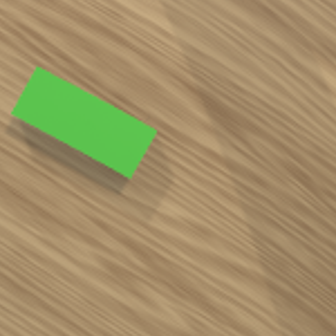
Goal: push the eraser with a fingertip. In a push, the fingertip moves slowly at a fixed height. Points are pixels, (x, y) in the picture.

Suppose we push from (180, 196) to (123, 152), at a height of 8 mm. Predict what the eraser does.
It slides along with almost no turn.

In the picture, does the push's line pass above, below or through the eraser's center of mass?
Through it
